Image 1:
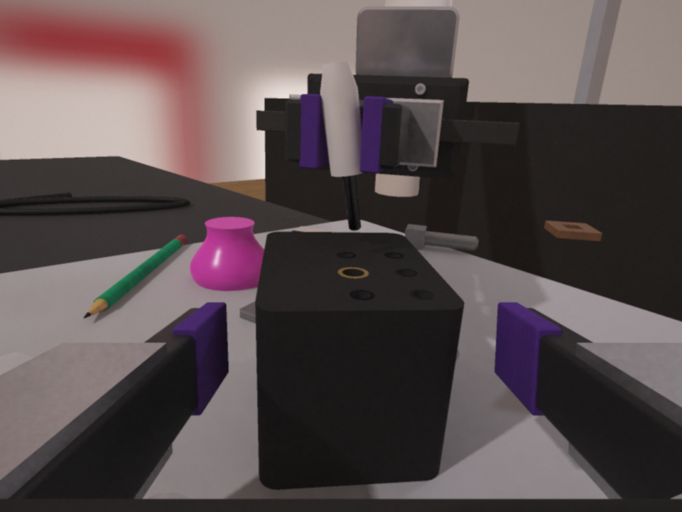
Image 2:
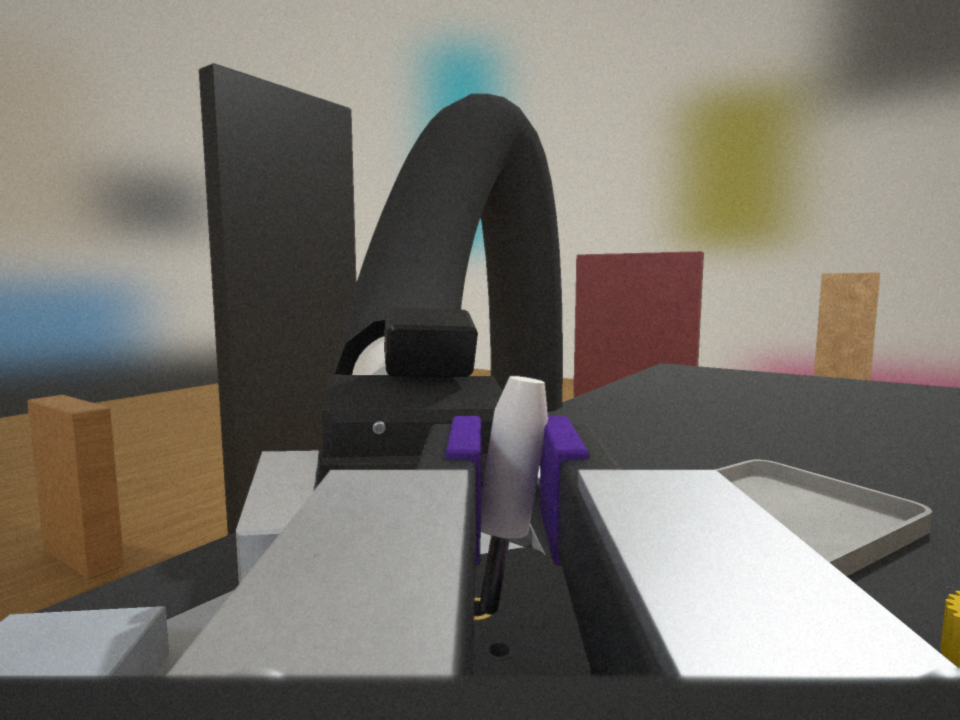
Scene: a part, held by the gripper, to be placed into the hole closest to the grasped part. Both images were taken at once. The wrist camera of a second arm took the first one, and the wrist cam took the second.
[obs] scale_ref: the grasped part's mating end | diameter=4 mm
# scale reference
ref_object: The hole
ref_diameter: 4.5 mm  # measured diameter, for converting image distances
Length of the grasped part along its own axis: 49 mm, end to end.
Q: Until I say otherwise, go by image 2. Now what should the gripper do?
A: Tilt the part's tail end 9 degrees left and 3 degrees towards the camera, pivoting on its tip. Move the part 2.4 mm right. Then guide it straight in.
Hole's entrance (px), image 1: (346, 255)
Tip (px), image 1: (355, 229)
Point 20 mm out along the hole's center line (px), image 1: (349, 194)
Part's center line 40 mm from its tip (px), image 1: (339, 96)
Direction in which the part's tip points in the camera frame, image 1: [0.12, 0.93, 0.33]
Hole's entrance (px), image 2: (499, 649)
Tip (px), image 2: (488, 611)
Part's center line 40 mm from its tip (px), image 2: (519, 422)
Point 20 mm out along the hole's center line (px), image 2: (499, 559)
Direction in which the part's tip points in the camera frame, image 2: [-0.16, 0.98, 0.08]
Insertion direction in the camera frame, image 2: [0.00, 0.99, 0.13]
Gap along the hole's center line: 8.8 mm
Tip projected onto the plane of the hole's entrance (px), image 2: (487, 650)
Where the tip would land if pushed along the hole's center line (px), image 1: (353, 255)
